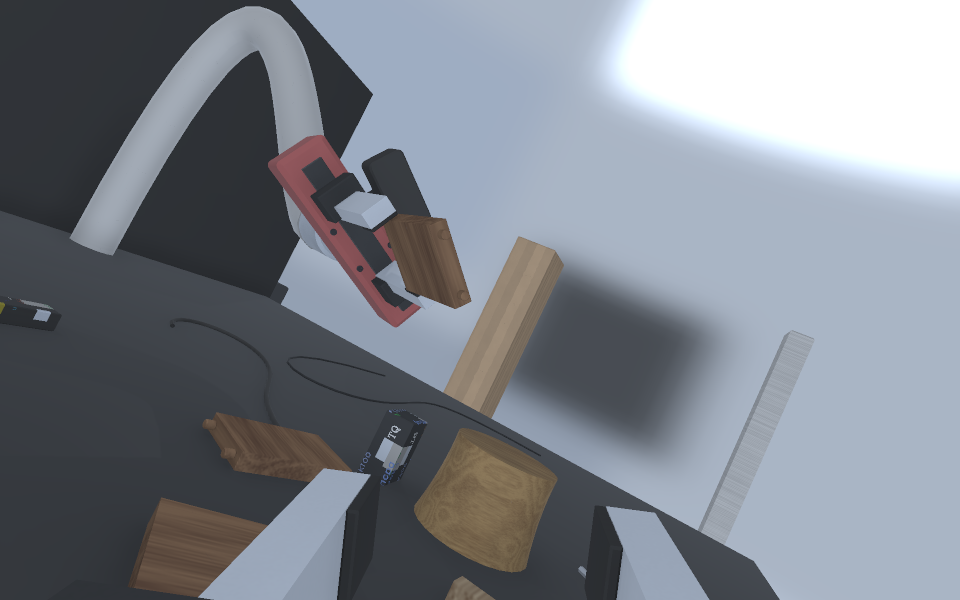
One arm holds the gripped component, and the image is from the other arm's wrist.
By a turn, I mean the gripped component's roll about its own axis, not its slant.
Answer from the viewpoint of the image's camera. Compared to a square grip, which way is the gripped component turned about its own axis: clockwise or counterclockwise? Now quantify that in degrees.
15° clockwise

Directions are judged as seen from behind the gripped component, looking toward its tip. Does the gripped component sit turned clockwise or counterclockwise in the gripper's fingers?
counterclockwise
